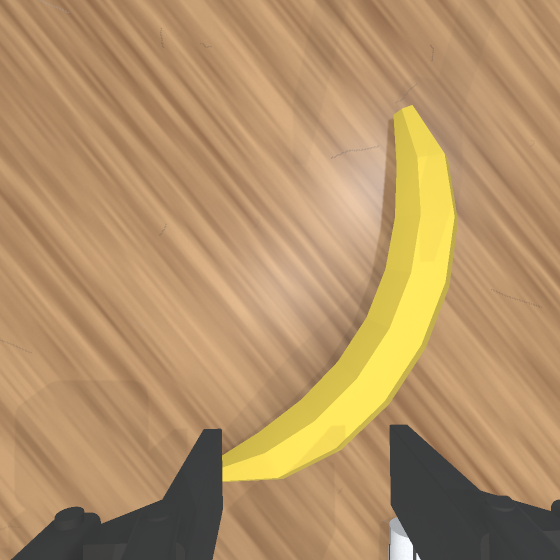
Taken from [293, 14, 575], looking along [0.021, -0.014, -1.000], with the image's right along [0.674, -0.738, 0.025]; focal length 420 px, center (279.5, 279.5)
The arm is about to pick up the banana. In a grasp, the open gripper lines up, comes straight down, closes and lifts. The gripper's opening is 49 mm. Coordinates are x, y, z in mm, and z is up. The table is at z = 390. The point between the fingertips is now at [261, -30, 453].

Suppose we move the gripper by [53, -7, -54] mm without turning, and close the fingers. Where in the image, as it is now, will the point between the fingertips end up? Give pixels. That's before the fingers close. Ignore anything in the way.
[390, 329]

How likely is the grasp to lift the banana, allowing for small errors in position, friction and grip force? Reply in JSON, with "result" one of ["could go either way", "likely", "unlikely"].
{"result": "likely"}

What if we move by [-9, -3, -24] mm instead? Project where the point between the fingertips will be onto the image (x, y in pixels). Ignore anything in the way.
[288, 463]

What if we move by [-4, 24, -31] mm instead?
[241, 394]

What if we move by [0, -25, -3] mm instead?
[366, 517]

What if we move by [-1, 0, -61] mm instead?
[292, 408]

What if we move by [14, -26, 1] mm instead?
[404, 494]

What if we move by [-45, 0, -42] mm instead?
[219, 506]
